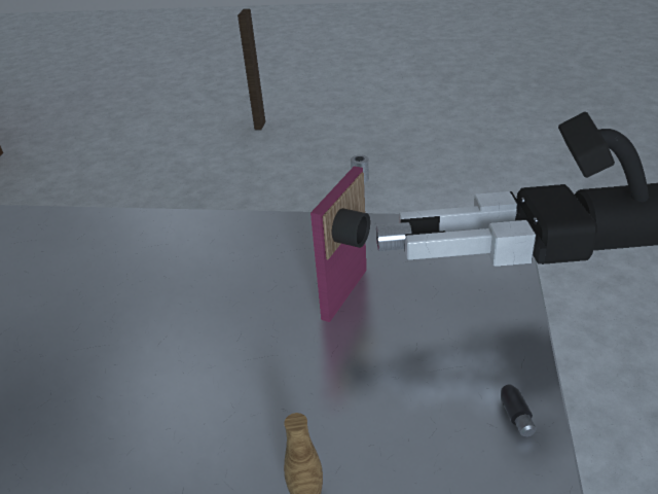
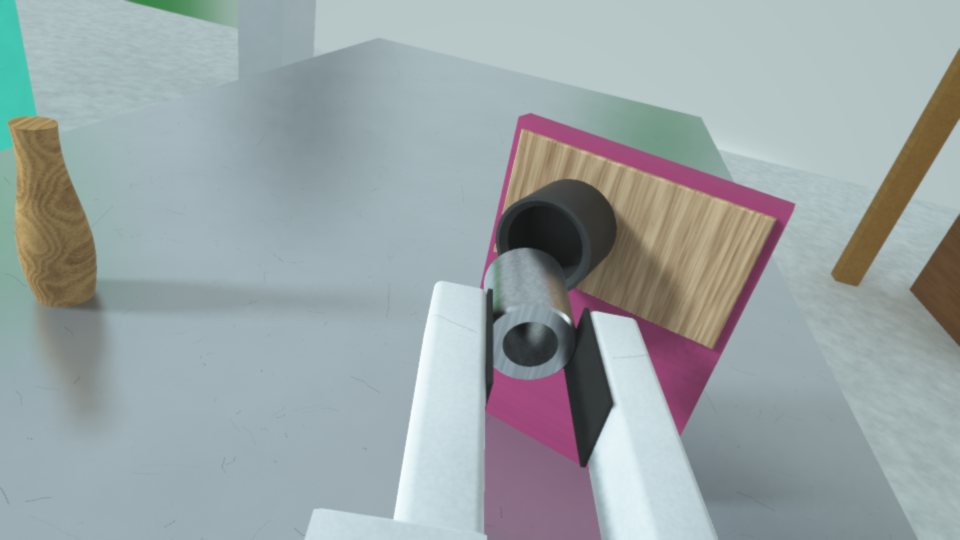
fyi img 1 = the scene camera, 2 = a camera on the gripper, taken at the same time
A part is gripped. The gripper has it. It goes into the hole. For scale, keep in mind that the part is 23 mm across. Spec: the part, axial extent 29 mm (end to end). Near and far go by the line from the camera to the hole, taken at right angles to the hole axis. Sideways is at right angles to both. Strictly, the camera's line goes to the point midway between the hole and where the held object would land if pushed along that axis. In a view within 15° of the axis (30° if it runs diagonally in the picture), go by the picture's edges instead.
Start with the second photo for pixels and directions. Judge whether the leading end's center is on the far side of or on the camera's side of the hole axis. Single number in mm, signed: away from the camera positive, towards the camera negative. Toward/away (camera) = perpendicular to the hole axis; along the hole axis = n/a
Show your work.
The second photo: leading end at [524, 284], hole at [541, 247]
The first photo: leading end at [377, 238], hole at [363, 230]
Let g be the gap along the axis, d the offset away from the second photo's camera, and s the offset downward in the second photo
s ≈ 5.4 mm
In the second photo it looks 9.9 mm out along the axis: 0.52 g + 0.86 d - 0.03 s = 9.9
In the first photo it looks 13.5 mm out along the axis: 0.93 g + 0.03 d + 0.35 s = 13.5
Solving: g = 12.3 mm, d = 4.2 mm
So: +4.2
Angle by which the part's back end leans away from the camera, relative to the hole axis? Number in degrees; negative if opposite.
-17
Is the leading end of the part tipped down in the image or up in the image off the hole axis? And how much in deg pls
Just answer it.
25° up
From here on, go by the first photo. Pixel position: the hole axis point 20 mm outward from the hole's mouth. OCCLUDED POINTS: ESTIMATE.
[384, 235]
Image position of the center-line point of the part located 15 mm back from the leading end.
[394, 236]
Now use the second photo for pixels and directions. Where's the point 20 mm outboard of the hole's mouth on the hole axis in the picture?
[510, 270]
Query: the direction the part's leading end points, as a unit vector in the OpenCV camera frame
[0.01, -0.51, 0.86]
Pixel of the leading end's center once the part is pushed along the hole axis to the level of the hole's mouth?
[542, 269]
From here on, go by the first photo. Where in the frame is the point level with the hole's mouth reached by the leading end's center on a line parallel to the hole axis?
[364, 235]
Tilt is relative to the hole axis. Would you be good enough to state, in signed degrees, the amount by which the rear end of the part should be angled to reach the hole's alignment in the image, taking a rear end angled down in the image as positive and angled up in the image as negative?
+17°
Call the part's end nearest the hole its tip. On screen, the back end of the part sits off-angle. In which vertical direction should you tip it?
Down
